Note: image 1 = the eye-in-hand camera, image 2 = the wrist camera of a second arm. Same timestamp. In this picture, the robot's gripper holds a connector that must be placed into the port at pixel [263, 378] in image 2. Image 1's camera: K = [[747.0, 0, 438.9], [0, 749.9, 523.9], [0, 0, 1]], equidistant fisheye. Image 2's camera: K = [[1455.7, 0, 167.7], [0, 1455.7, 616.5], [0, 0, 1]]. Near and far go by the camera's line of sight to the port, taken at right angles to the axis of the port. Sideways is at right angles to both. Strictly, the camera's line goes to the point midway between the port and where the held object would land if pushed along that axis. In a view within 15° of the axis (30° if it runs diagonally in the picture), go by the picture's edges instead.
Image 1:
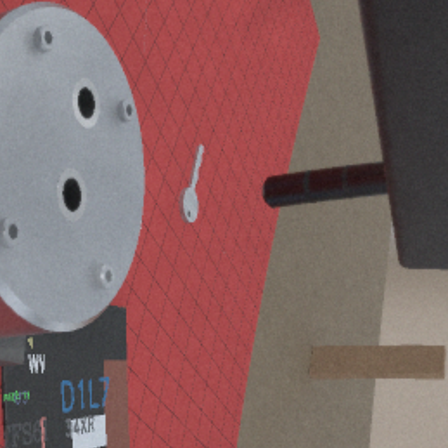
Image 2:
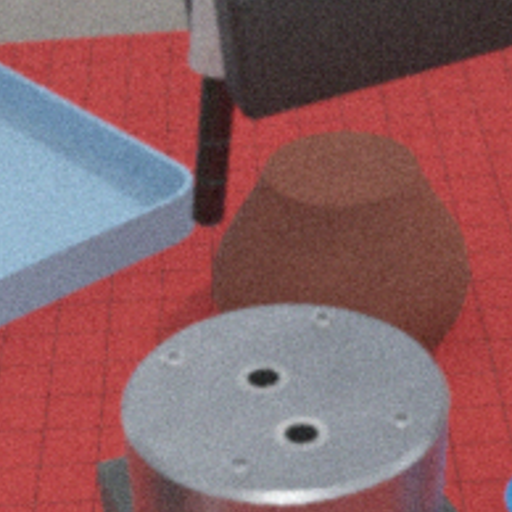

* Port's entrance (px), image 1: [71, 194]
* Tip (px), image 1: [267, 192]
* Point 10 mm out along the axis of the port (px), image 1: [114, 187]
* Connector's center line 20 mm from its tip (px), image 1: [365, 179]
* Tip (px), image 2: [207, 221]
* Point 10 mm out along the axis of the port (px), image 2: [261, 337]
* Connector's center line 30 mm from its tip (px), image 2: [220, 64]
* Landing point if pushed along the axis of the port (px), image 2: [218, 387]
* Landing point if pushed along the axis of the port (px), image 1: [95, 212]

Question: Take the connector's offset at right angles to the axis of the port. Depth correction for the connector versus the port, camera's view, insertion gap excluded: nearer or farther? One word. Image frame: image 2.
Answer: farther

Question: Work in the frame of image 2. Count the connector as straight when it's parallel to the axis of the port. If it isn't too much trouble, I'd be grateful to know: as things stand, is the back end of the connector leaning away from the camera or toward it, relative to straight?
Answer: Away

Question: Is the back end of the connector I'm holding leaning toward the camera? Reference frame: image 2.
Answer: No.

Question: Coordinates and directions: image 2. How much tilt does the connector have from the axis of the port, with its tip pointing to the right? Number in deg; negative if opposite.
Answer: -8

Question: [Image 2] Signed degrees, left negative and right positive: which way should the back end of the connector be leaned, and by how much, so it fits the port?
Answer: -8°

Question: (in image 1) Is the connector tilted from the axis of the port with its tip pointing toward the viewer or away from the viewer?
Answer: Away
